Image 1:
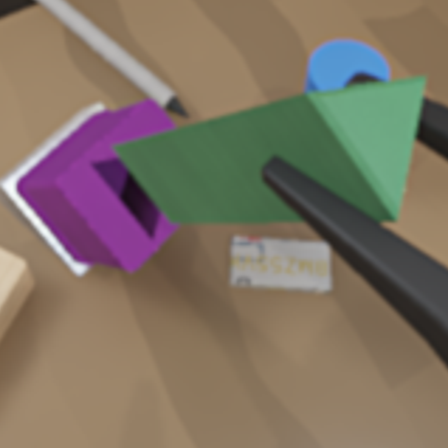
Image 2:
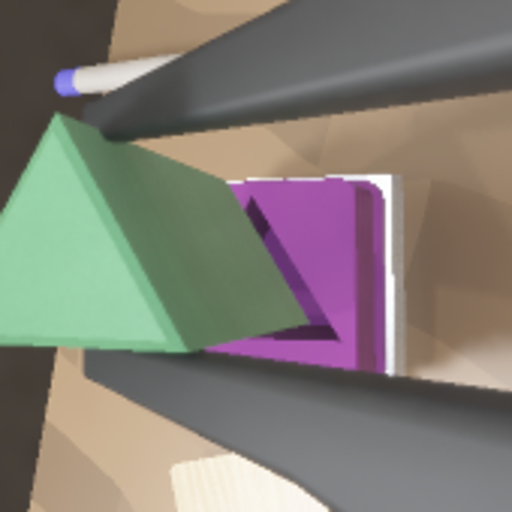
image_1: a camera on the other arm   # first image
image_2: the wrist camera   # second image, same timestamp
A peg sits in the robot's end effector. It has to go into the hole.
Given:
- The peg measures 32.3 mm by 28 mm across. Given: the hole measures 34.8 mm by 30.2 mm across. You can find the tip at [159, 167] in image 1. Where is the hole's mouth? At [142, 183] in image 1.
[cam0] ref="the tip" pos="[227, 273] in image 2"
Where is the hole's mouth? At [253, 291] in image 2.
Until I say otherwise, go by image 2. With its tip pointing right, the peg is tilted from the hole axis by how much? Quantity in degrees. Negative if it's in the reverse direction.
+0.3
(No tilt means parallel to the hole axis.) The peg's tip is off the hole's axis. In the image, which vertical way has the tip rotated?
Down
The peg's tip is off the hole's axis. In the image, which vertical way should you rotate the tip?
Up
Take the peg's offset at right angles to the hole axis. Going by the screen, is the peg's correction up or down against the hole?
The correction is down on the screen.
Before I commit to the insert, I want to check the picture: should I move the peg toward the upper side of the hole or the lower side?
Move it toward the lower side in the picture.
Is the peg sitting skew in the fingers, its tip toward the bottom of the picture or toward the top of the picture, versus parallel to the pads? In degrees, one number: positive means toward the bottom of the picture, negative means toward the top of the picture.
+2.0
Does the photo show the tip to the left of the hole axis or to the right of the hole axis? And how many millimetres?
3 mm left
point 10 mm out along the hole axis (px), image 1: [154, 182]
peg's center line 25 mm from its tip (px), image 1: [197, 160]
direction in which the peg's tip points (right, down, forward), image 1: [-0.43, 0.13, 0.89]
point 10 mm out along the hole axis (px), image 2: [244, 293]
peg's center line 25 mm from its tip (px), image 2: [198, 272]
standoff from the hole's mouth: 12 mm
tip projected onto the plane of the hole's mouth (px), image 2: [239, 272]
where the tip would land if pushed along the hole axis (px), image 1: [144, 169]
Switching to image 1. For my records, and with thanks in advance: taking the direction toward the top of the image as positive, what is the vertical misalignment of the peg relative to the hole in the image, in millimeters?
+5 mm
